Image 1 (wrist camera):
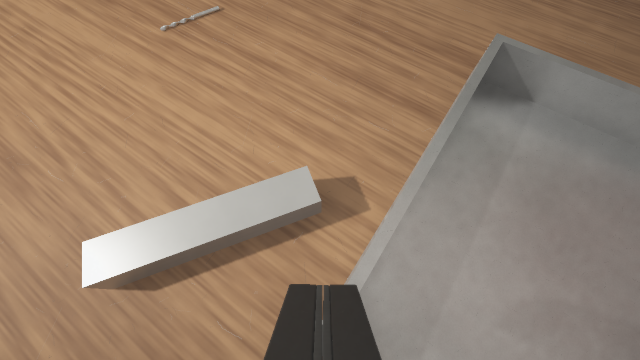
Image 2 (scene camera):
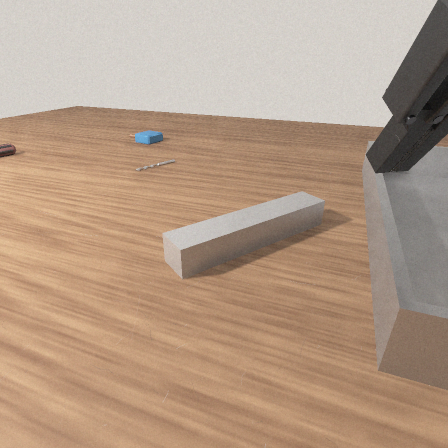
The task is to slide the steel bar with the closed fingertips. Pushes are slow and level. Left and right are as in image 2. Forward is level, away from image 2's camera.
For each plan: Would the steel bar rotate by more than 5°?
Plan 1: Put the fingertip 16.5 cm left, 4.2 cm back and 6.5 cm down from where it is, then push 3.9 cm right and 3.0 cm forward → No
